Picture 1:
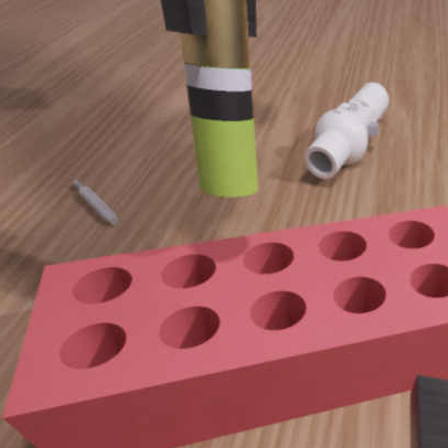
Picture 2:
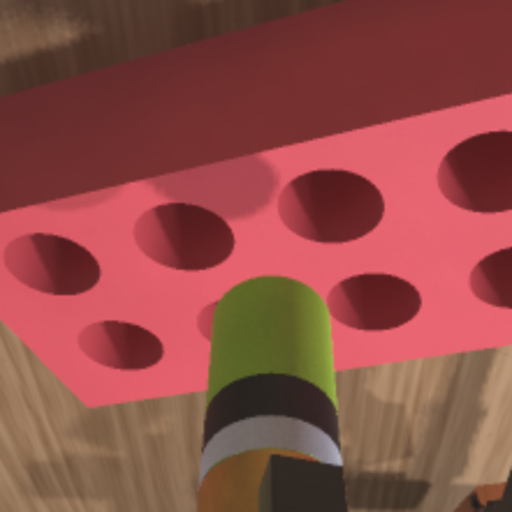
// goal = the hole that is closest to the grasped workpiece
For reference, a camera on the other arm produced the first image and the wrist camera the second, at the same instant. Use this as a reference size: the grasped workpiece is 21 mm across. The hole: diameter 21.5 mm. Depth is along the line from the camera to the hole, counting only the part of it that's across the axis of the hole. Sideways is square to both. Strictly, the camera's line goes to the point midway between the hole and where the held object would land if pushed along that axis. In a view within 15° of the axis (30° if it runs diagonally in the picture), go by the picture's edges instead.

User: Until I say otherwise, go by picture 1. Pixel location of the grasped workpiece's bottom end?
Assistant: [229, 189]
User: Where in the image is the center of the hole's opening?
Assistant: [268, 257]
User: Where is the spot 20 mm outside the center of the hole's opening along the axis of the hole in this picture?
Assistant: [259, 218]
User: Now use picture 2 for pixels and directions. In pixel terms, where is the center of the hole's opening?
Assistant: [330, 207]
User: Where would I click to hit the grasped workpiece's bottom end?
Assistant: [271, 322]
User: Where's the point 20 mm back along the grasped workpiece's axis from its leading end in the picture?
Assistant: [271, 397]
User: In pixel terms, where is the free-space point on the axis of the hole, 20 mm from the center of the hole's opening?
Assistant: [327, 285]
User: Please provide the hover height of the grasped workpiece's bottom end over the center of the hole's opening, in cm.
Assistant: 3.11 cm
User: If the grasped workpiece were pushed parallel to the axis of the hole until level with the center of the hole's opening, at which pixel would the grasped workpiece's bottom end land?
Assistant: [281, 197]
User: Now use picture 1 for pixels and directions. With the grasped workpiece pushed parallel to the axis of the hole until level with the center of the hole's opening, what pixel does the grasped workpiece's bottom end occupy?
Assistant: [247, 252]
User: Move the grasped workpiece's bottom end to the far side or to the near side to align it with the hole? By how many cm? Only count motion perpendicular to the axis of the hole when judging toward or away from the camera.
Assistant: near side, 0.62 cm
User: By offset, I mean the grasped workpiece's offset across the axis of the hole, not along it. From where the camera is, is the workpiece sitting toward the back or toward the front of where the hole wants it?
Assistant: back
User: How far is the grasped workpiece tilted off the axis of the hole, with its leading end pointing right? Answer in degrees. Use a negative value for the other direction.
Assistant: -9.6
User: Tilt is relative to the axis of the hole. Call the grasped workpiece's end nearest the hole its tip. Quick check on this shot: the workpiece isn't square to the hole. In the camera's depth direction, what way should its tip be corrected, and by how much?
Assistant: Away from the camera, 13.5°
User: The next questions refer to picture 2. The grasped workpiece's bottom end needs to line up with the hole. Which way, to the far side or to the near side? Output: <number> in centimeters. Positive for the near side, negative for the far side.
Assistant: -0.23
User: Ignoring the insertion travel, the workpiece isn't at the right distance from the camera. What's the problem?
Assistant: It's too close to the camera.
